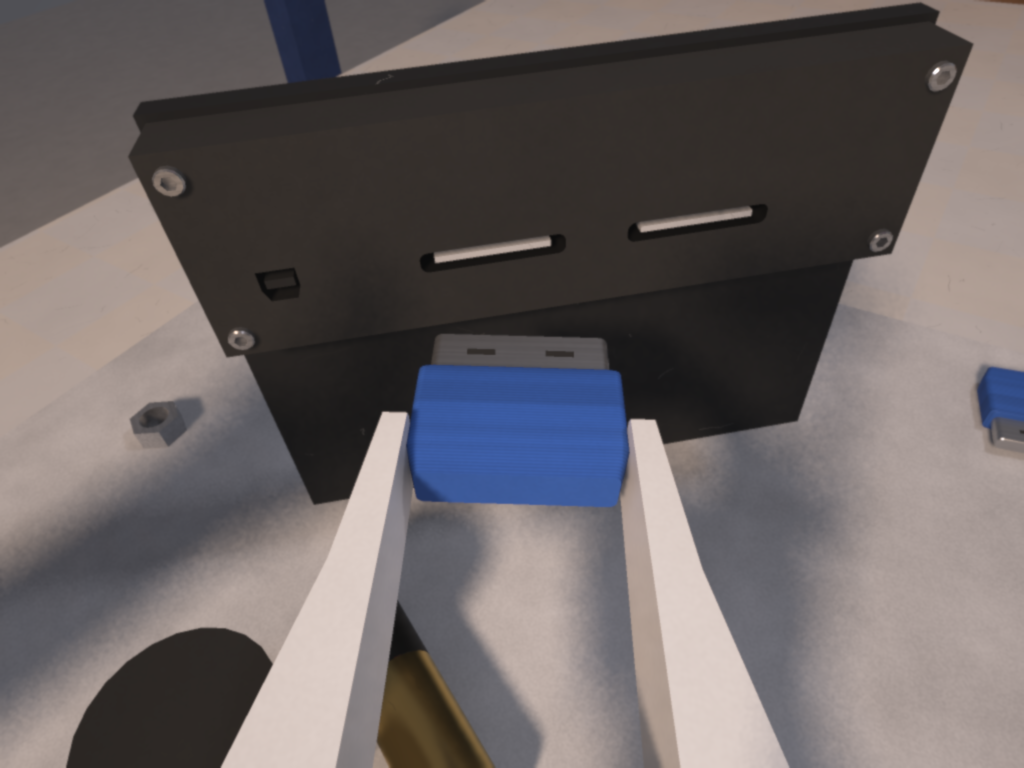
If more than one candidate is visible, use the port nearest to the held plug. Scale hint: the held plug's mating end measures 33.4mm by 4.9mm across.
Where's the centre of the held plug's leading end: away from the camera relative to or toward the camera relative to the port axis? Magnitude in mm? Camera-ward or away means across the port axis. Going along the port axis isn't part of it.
away, 0.8 mm
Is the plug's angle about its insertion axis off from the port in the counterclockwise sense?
No.
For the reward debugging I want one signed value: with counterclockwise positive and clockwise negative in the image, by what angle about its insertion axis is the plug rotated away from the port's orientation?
-4.3°
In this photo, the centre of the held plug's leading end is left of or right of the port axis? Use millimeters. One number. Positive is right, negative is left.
0.5
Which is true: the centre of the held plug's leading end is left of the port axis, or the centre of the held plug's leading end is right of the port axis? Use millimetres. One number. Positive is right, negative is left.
0.5
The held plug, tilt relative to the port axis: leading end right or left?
right
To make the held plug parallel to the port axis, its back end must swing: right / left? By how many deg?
right, 11.2 deg
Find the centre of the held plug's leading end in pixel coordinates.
(520, 344)
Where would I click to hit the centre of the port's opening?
(493, 253)
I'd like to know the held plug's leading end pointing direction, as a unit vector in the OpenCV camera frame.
[0.03, -0.72, 0.69]
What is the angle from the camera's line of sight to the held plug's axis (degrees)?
42.6 deg
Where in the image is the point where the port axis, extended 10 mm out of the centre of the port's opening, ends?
(500, 278)
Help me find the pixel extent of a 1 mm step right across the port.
4.4
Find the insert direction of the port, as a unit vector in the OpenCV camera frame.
[-0.16, -0.69, 0.71]
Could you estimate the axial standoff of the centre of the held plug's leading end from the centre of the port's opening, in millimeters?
31.5 mm
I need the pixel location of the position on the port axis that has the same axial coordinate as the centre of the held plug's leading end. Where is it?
(517, 342)
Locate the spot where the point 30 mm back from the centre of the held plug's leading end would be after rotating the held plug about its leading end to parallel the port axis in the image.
(552, 462)
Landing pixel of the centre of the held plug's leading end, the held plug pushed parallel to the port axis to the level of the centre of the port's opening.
(496, 255)
